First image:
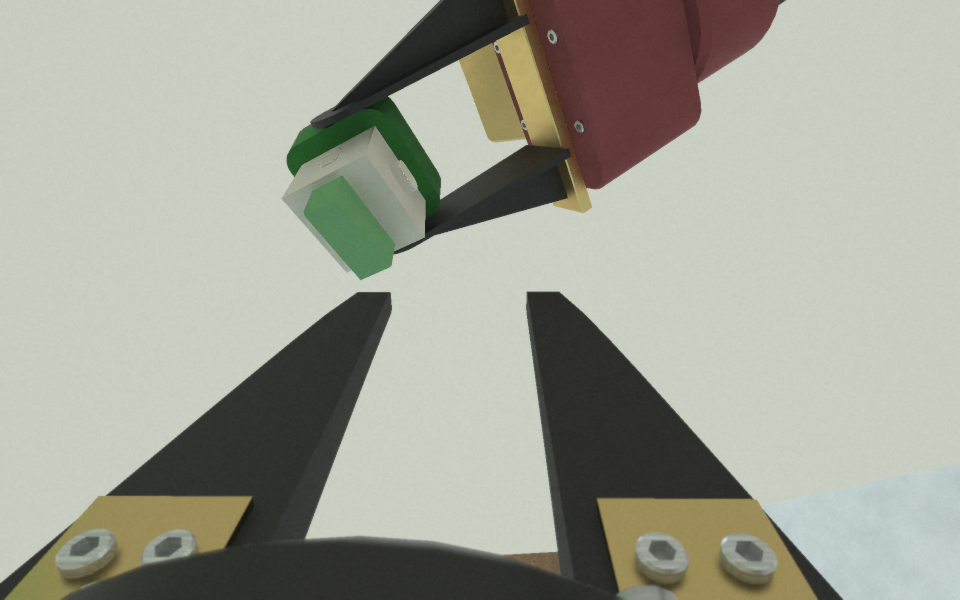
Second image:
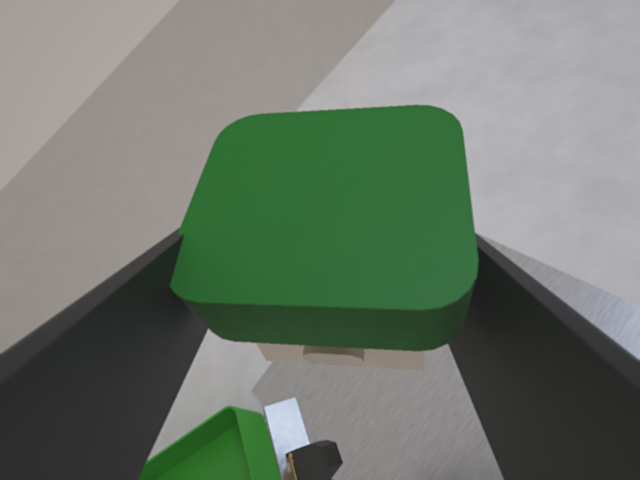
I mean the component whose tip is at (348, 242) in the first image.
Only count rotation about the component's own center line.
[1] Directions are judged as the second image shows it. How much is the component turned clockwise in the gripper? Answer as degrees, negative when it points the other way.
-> 5
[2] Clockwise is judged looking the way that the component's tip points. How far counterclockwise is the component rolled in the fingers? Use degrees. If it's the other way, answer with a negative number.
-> -5
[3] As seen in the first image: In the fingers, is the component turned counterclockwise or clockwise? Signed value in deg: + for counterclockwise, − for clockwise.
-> 5
